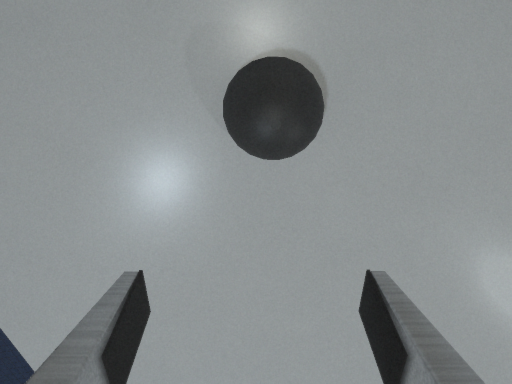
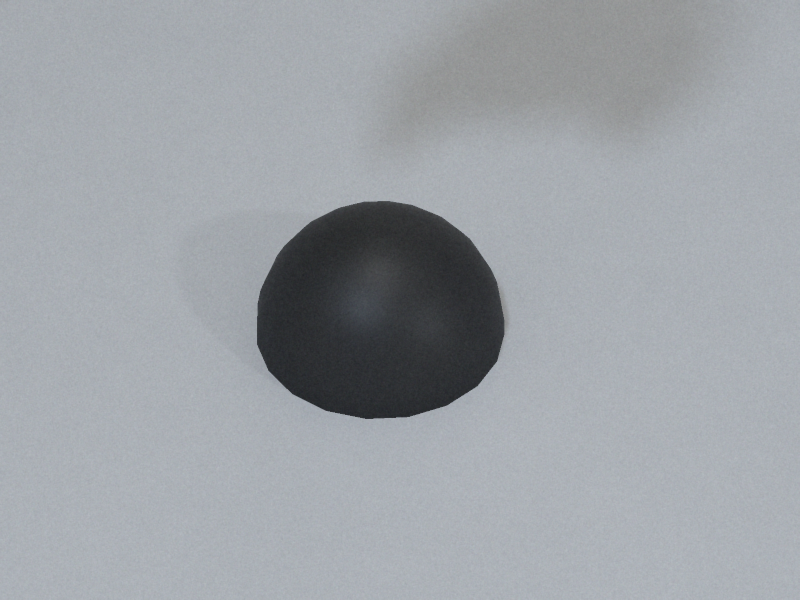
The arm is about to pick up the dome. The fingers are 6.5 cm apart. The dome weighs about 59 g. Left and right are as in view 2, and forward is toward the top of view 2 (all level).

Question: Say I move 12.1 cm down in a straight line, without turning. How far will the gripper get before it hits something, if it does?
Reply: All the way
